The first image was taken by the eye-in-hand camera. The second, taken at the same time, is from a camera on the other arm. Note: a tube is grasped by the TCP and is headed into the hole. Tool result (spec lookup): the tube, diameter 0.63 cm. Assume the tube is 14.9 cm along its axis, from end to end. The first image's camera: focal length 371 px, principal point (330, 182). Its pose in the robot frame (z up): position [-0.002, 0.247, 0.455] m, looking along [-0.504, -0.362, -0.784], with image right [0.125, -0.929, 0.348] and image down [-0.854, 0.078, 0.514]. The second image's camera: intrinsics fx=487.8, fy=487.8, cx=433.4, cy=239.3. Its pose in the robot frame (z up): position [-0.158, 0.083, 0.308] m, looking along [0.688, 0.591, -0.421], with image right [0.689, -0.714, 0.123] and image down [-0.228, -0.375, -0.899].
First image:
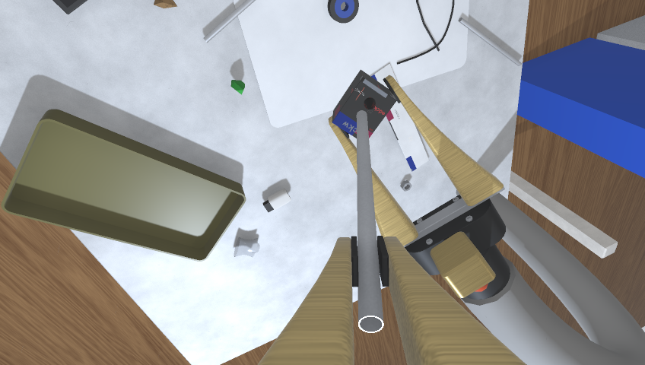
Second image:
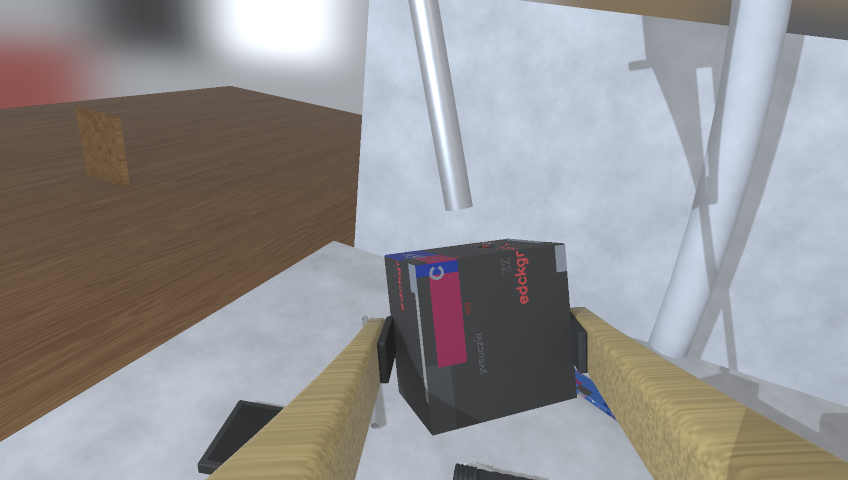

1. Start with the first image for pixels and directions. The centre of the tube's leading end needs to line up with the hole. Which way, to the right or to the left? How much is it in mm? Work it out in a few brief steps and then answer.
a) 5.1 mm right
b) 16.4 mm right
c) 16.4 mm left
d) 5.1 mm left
Tip at (361, 115), hole at (369, 103)
Gap along the axis ≈ 9.3 mm
Pushed straight in, it lands at (361, 111)
Its miss has a component of 8.3 px to the left
Scale that way ≈ 1.64 px/mm
Offset = 8.3 / 1.64 = 5.1 mm
So: a
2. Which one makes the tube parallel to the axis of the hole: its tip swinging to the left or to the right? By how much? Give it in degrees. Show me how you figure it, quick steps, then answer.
Tip at (361, 115)
50 mm back along its center line: (363, 151)
If it were straight, that would be at (366, 141)
The difference has a component of 2.3 px to the left
At about 2.12 px/mm, that's 2.3 / 2.12 = 1.1 mm
Its rear end leans asin(1.1 / 50) = 1° that way, so its tip points to the right
So: Left, 1°
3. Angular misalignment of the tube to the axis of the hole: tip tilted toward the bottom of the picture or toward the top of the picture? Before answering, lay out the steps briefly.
Tip at (361, 115)
50 mm back along its center line: (363, 151)
If it were straight, that would be at (366, 141)
The difference has a component of 10.2 px toward the bottom of the picture
At about 2.01 px/mm, that's 10.2 / 2.01 = 5.1 mm
Its rear end leans asin(5.1 / 50) = 6° that way, so its tip points toward the top of the picture
So: Up
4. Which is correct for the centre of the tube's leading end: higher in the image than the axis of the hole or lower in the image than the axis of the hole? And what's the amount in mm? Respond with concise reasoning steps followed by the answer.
Tip at (361, 115), hole at (369, 103)
Gap along the axis ≈ 9.3 mm
Pushed straight in, it lands at (361, 111)
Its miss has a component of 8.2 px toward the bottom of the picture
Scale that way ≈ 1.62 px/mm
Offset = 8.2 / 1.62 = 5.1 mm
So: Lower, 5.1 mm
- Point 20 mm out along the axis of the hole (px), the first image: (371, 111)
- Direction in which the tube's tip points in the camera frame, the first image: [0.06, -0.50, 0.86]
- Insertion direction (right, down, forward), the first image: [0.04, -0.41, 0.91]
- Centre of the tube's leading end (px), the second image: (459, 208)
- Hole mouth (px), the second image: (493, 245)
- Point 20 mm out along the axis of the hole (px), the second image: (485, 158)
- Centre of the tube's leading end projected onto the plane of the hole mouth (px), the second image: (463, 249)
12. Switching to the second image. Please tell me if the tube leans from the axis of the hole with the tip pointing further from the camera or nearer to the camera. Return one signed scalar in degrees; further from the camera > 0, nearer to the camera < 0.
4
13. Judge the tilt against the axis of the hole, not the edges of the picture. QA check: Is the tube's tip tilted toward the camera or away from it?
The tip is tilted 4° away from the camera.
